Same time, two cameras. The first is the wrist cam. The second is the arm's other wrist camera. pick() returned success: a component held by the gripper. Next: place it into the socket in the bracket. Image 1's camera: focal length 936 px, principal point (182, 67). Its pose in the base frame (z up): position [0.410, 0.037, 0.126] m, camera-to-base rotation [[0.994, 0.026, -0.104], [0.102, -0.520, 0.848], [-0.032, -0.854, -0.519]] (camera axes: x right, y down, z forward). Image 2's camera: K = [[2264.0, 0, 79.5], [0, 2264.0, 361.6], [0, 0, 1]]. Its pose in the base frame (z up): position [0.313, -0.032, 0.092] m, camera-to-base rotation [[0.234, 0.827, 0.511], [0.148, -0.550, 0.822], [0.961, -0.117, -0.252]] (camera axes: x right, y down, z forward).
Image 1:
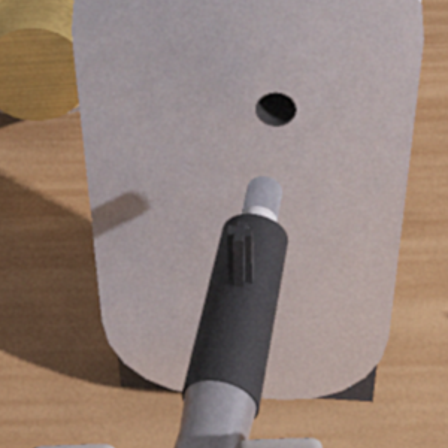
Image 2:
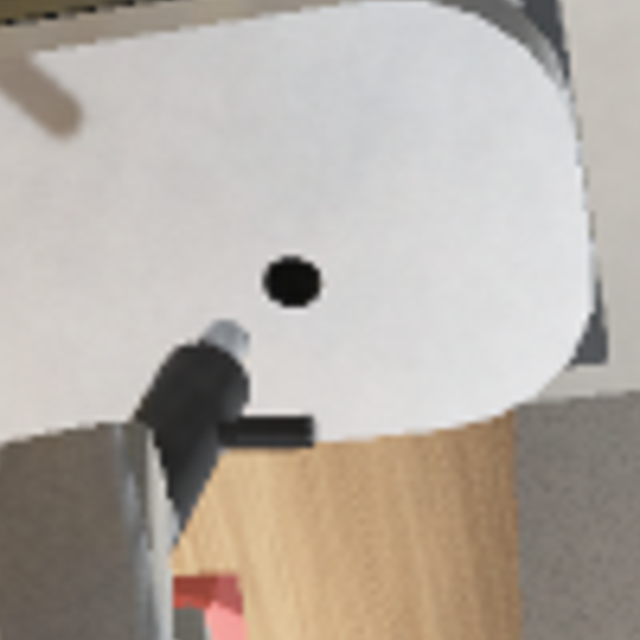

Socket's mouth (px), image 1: (275, 109)
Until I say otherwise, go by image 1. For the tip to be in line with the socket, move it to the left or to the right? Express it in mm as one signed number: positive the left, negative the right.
-0.9
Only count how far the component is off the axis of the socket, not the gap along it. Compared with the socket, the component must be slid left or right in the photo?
Right
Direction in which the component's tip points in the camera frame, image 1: [0.22, -0.62, 0.76]
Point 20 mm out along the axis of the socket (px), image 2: (273, 416)
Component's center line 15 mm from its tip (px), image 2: (180, 429)
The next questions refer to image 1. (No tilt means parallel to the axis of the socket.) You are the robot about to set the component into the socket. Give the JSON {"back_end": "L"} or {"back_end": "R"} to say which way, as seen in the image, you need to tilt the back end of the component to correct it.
{"back_end": "R"}
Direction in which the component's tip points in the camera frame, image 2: [0.29, -0.46, 0.84]
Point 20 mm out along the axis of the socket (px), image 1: (272, 216)
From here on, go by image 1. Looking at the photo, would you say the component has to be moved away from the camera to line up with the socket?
No
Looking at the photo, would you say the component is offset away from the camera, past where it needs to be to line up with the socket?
Yes
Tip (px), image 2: (227, 341)
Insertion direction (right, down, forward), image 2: [0.15, -0.55, 0.82]
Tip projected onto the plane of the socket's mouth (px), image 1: (267, 139)
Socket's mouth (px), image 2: (292, 282)
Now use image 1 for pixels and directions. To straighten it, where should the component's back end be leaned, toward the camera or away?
It should be leaned toward the camera.
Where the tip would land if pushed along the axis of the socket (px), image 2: (238, 279)
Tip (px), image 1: (265, 188)
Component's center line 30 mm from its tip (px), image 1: (216, 419)
